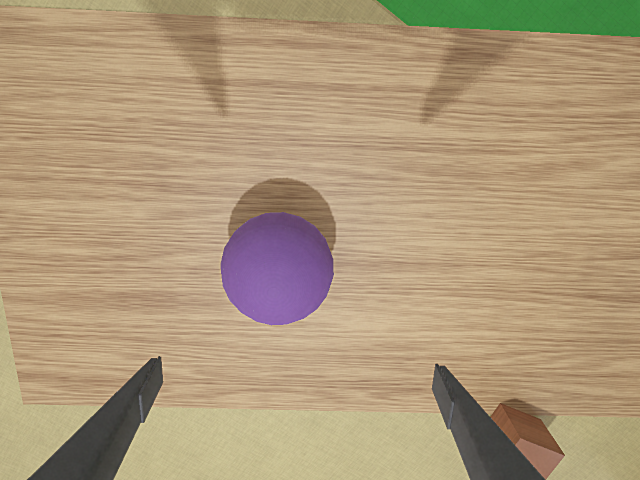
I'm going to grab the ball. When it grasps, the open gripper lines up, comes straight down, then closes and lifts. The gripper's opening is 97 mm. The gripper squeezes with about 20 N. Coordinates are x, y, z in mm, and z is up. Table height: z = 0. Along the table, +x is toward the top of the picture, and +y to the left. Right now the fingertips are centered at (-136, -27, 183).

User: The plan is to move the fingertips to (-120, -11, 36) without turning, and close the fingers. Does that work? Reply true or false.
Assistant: false

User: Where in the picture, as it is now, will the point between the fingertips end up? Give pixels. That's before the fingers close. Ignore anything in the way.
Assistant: (278, 214)
